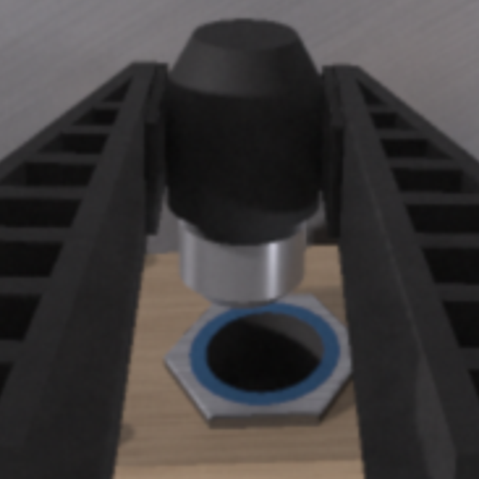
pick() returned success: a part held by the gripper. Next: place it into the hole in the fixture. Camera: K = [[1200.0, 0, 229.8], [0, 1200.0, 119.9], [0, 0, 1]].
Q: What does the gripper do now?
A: Swing the part's back end 6 deg left and 10 deg toward the camera, pivoting on its tip. Shift the part 2.5 mm right and 4.3 mm away from the camera. Then push it straight in.
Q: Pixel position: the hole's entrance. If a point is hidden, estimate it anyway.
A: (264, 351)
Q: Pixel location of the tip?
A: (241, 286)
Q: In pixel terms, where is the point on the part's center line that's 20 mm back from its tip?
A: (243, 160)
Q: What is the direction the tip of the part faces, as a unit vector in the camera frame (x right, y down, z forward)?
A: [-0.01, 0.93, 0.36]
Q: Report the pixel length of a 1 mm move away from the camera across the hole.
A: 4.4
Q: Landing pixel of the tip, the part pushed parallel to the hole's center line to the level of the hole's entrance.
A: (250, 371)
